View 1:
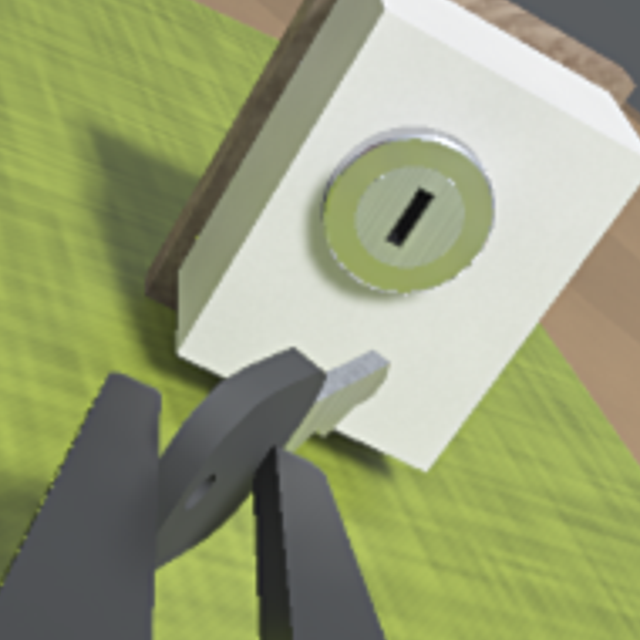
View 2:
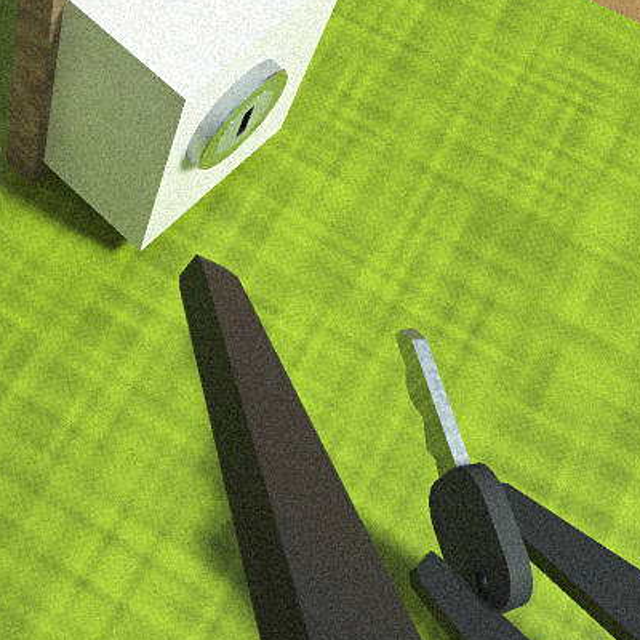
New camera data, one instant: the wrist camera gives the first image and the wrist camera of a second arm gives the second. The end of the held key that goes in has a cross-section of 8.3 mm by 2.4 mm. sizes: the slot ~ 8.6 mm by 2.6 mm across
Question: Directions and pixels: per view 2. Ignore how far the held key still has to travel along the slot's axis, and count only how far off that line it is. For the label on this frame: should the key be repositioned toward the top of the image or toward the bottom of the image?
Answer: Top
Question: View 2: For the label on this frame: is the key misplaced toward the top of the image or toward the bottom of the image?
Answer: Bottom
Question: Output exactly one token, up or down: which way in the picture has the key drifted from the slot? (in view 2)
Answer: down
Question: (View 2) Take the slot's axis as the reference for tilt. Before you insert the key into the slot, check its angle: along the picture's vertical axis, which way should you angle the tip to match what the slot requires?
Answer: Down
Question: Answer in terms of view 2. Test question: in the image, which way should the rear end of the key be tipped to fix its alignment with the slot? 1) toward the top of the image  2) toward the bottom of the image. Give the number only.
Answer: 1
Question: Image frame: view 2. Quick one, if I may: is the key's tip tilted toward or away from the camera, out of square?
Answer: Away
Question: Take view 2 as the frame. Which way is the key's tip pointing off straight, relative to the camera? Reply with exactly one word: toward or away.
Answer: away
